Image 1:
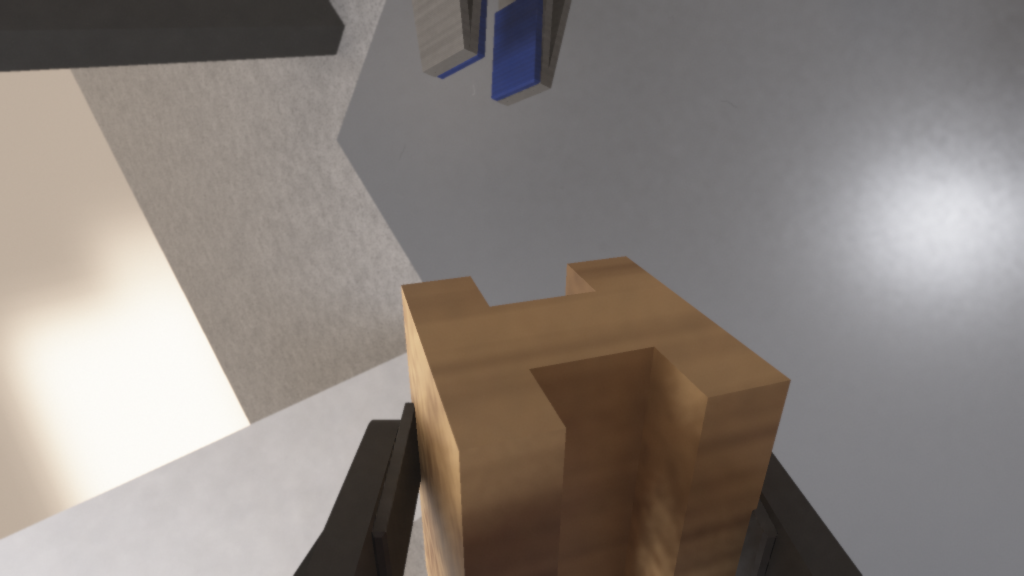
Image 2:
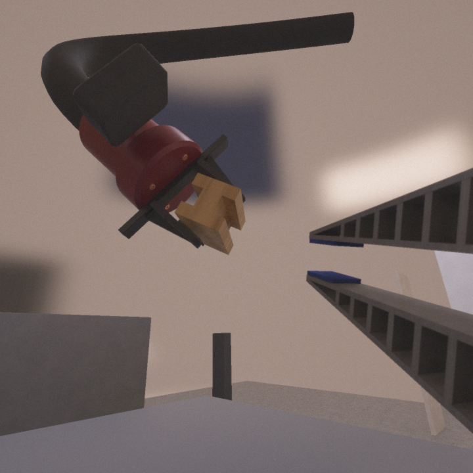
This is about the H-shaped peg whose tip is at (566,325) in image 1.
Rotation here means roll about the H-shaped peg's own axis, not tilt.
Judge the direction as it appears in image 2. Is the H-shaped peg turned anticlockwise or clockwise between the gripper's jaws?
anticlockwise
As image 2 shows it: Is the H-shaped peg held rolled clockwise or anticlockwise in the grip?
anticlockwise
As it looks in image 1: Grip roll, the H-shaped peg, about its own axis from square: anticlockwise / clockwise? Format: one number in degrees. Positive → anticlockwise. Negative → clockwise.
18
